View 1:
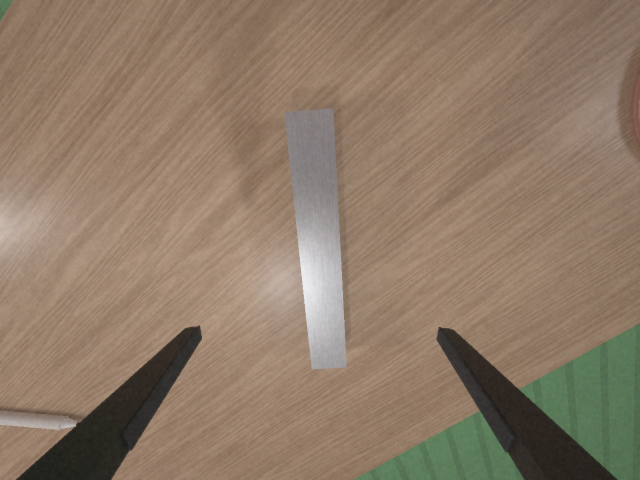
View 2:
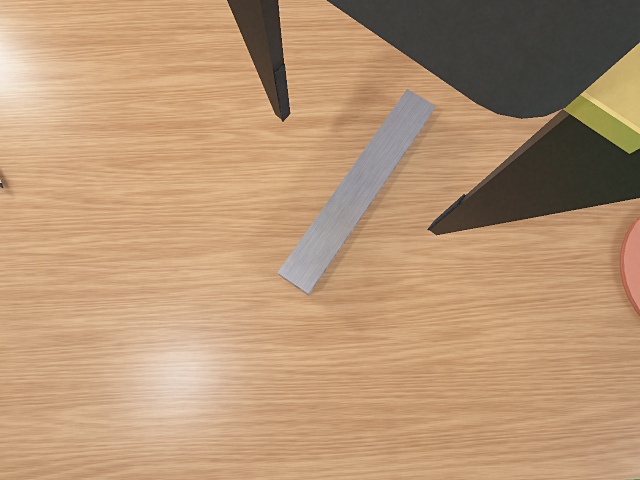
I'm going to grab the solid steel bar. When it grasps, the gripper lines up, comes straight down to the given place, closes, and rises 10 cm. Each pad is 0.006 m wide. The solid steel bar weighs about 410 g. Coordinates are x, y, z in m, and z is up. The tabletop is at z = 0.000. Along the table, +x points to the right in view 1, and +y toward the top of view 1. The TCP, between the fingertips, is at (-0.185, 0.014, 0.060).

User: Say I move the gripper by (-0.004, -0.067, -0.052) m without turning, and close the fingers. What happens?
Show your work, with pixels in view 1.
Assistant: Open fingertips: (245, 364) and (382, 365)
Their height above the table: 0.008 m
Way in: clear.
Between the pads: nothing. They close 0.003 m to the side of it.
Answer: The fingers miss it, and close on air.
